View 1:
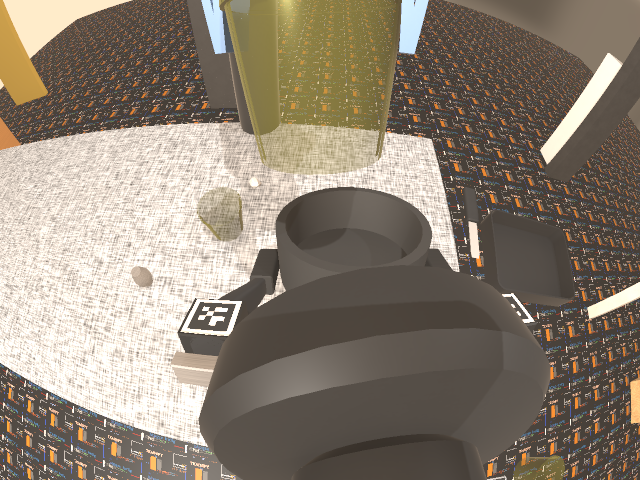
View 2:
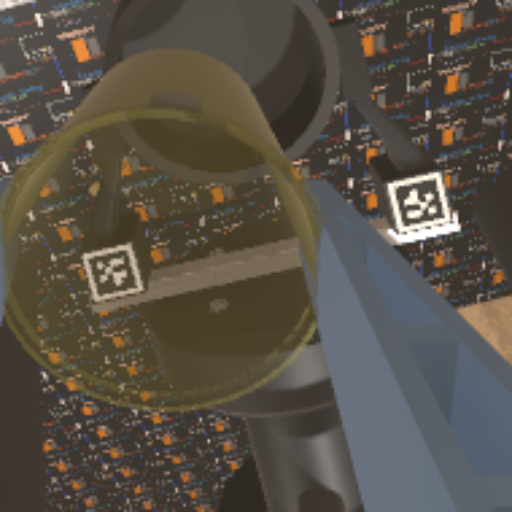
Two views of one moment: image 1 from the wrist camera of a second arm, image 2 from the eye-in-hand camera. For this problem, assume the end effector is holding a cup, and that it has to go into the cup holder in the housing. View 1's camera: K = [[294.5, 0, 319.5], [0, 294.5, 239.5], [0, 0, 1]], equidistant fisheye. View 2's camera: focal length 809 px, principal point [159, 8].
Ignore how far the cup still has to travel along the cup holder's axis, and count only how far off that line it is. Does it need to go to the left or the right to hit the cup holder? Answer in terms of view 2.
right

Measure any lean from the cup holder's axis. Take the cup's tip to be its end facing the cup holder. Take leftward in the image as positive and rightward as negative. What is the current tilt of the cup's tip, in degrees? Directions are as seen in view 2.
-2°

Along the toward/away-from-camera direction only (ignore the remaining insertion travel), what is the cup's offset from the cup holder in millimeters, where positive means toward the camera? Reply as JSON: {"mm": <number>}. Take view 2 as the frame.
{"mm": -2.3}

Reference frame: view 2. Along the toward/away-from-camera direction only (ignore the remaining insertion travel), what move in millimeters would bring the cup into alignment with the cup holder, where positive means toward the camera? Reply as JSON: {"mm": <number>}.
{"mm": 2.3}
